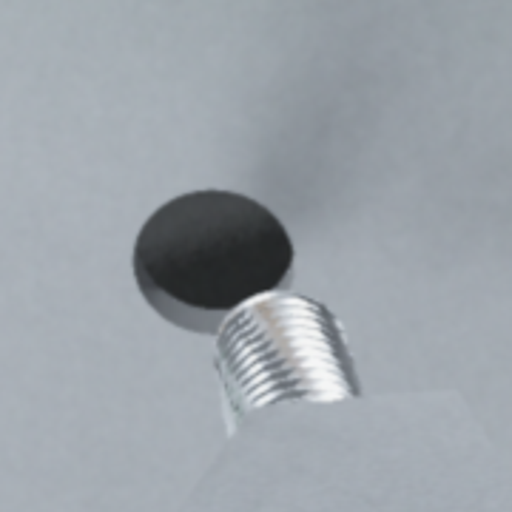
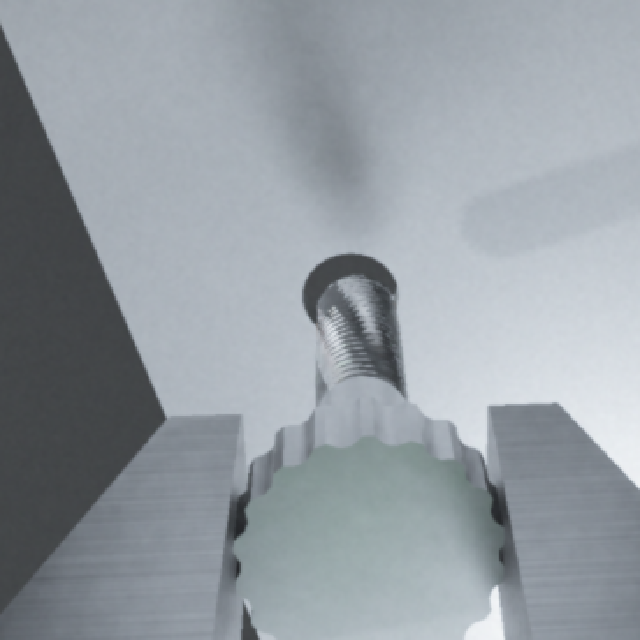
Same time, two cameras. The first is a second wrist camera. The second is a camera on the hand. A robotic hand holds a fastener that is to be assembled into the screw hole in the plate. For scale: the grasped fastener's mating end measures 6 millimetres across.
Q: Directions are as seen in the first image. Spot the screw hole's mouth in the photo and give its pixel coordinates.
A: (214, 263)
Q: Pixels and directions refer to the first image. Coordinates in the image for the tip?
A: (279, 348)
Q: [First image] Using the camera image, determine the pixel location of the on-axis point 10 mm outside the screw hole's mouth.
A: (205, 362)
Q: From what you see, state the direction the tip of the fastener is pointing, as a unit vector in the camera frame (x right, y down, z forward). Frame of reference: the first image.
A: [-0.22, -0.46, 0.86]
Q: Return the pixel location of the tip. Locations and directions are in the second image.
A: (356, 312)
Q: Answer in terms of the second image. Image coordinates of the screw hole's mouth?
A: (350, 296)
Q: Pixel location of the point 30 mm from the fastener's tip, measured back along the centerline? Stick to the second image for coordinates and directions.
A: (368, 510)
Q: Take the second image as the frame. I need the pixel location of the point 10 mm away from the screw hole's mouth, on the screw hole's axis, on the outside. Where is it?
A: (351, 362)
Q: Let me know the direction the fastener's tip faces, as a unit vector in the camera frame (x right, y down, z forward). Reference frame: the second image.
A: [-0.11, -0.34, 0.93]
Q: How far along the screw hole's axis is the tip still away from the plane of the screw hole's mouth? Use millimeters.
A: 8.3 mm
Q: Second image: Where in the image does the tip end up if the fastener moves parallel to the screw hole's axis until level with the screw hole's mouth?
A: (355, 260)
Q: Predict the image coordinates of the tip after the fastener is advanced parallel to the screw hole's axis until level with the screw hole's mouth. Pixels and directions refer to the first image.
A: (282, 267)
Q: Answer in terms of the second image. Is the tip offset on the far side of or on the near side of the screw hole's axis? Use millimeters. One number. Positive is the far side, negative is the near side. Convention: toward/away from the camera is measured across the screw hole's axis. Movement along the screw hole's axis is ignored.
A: -3.1
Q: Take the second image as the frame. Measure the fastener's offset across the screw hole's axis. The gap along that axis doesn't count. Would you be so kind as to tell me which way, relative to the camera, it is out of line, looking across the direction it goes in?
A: Toward the camera
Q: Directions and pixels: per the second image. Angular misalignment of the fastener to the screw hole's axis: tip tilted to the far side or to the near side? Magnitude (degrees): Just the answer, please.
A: far side, 7°
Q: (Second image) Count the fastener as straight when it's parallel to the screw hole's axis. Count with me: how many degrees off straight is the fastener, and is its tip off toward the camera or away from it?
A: 7 degrees, away from the camera.
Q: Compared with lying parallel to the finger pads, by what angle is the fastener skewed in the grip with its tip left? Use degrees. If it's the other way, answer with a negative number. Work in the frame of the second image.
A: 1
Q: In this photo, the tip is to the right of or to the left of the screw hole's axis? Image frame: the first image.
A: right
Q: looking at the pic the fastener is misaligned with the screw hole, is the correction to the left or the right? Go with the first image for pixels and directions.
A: to the left
